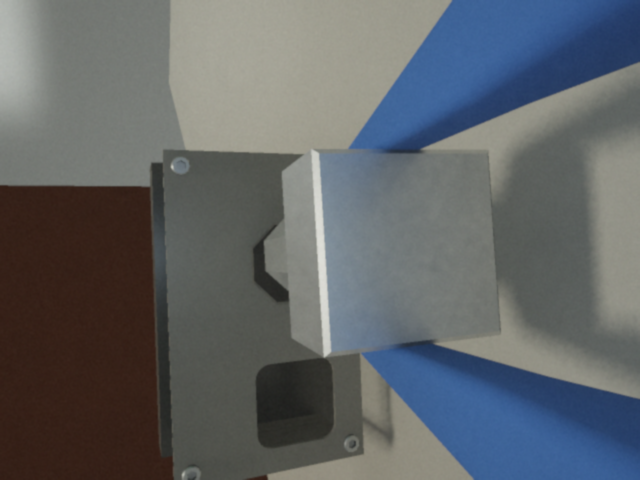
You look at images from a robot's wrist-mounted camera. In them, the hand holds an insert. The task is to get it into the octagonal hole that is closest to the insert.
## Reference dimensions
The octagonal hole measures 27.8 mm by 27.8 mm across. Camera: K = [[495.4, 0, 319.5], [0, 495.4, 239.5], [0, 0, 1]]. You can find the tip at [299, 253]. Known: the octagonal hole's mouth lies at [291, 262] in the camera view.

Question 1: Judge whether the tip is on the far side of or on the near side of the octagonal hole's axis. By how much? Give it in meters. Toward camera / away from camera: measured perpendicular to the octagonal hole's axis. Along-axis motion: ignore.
0.0009 m to the near side
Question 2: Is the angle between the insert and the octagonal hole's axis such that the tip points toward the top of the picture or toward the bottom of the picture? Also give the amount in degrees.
1° down
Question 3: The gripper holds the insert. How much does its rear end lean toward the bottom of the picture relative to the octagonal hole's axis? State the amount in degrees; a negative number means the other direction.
-1
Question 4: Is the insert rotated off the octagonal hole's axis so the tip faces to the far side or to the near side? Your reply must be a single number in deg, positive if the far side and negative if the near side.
4
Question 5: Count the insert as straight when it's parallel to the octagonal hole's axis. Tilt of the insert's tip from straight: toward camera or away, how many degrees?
Away, 4°
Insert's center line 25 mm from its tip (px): [321, 252]
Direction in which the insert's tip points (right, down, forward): [-0.30, 0.04, 0.95]
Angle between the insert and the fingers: 0°
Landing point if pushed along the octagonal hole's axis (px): [289, 253]
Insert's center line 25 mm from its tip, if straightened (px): [326, 253]
